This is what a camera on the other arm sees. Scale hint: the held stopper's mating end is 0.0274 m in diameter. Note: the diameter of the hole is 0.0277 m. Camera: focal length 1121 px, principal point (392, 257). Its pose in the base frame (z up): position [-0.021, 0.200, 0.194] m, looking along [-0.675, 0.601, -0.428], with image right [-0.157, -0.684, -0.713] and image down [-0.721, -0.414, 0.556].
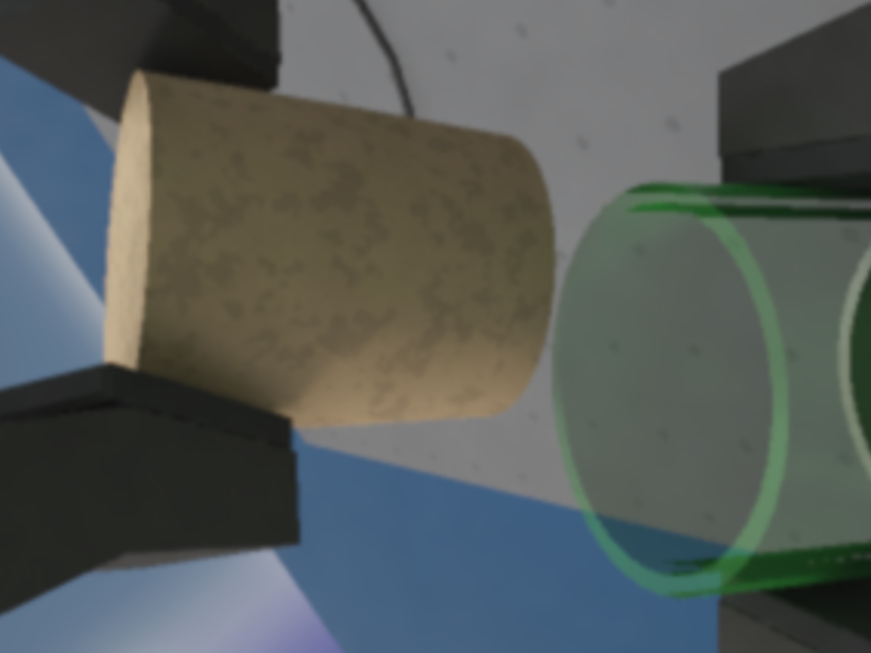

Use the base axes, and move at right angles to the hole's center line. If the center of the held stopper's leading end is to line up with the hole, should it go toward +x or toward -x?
+x
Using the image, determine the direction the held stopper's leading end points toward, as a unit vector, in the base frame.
[-0.42, -0.47, -0.78]
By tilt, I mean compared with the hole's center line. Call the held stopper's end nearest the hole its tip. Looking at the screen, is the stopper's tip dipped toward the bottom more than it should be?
Yes
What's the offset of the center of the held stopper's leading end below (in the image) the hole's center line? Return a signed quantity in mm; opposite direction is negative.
-9
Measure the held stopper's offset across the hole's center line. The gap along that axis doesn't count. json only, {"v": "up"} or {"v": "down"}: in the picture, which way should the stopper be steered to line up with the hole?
{"v": "down"}
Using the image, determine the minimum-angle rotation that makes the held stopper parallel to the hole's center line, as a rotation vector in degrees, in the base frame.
[3, -2, 0]
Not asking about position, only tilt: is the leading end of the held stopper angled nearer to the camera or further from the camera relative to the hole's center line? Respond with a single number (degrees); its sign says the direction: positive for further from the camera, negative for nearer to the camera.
-1
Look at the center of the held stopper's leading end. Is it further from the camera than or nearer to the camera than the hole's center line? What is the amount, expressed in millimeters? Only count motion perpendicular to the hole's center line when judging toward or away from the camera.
Further, 18 mm
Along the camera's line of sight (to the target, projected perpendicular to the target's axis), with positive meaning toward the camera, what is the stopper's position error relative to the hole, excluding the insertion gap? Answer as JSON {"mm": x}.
{"mm": -18}
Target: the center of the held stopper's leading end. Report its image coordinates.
(489, 274)
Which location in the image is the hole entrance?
(650, 386)
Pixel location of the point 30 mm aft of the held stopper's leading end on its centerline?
(150, 254)
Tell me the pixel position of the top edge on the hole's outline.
(644, 204)
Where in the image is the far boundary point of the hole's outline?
(560, 379)
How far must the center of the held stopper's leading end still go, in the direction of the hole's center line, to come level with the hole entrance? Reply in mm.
5 mm
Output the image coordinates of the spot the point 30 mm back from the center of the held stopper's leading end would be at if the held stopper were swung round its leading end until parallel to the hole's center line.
(150, 274)
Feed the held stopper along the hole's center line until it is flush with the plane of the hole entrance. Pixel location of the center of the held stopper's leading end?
(535, 274)
